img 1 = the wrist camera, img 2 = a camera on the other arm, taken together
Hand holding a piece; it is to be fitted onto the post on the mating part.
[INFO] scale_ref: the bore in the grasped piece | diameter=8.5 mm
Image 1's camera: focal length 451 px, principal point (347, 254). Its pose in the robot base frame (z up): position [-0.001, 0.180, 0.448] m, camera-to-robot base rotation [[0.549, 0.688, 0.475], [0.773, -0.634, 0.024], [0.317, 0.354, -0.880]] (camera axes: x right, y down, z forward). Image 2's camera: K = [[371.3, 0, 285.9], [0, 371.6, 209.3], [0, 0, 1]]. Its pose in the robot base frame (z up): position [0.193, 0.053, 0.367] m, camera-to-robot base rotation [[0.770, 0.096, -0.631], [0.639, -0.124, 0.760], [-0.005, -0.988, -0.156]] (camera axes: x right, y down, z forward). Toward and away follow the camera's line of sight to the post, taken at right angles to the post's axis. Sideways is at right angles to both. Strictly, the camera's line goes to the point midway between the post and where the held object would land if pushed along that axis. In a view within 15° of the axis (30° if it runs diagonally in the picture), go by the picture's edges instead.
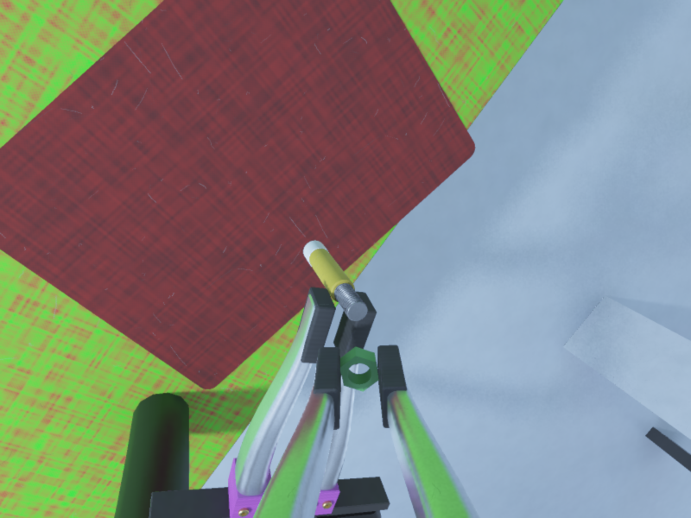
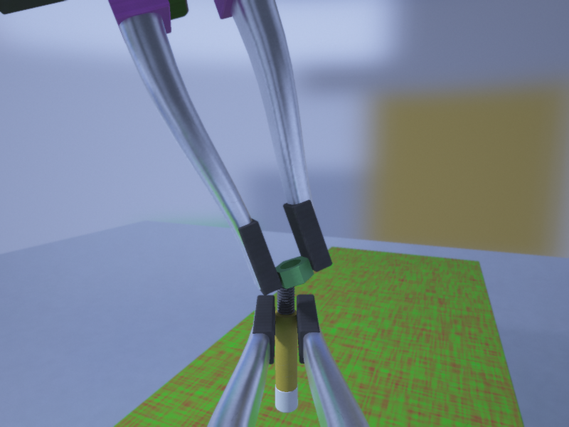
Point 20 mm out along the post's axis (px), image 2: (285, 230)
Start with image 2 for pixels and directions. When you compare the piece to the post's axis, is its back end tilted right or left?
Left
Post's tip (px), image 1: (357, 312)
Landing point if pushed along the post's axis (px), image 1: (355, 357)
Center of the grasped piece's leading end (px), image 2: (296, 279)
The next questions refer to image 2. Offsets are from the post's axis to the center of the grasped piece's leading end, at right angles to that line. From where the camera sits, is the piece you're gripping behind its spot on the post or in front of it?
In front
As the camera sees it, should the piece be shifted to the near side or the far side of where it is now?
the far side
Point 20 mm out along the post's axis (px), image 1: (378, 341)
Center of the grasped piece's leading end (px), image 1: (359, 363)
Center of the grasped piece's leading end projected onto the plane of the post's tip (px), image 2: (296, 291)
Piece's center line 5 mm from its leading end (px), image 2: (291, 268)
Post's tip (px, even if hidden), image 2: (285, 274)
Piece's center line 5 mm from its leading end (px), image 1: (359, 371)
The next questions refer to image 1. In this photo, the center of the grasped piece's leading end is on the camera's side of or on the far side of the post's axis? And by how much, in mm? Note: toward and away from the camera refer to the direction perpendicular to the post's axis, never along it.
16.5 mm to the far side
